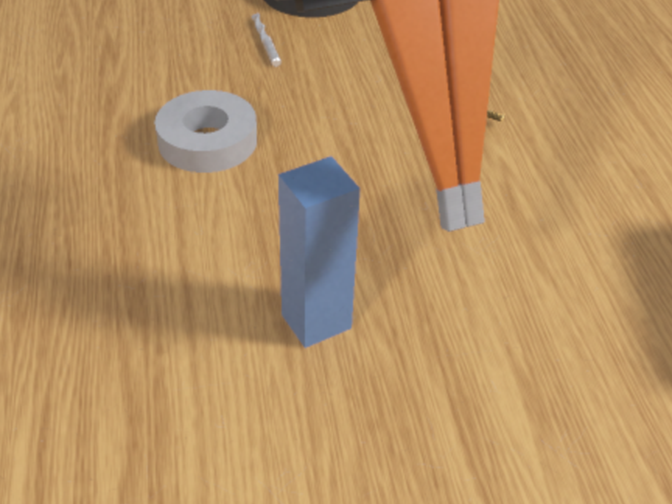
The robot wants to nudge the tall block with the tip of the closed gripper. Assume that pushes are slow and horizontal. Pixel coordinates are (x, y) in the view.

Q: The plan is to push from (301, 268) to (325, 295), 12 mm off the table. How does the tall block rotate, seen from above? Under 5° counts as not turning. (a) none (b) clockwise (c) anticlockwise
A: b
